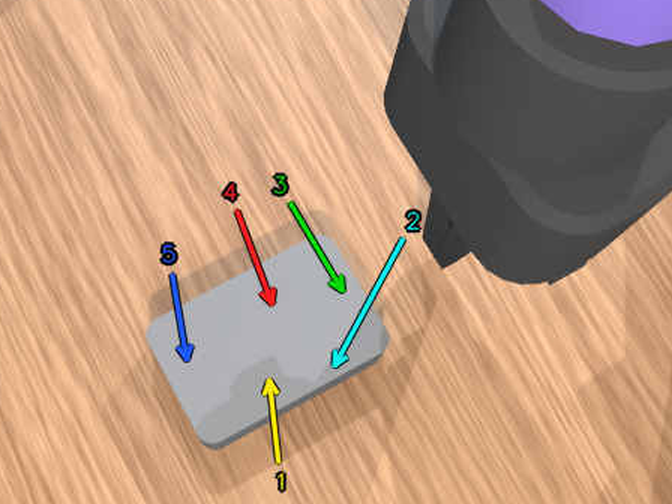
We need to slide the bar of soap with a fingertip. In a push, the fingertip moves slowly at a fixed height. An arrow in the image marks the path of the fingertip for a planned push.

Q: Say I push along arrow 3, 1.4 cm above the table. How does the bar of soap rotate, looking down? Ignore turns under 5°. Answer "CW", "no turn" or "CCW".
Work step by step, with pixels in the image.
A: The push goes from (290, 204) to (342, 290).
In the image, it goes mostly down.
The center of mass is at (267, 342).
The push's line passes right of the center of mass.
Pushing down, right of the center of mass, turns it clockwise.
Answer: CW
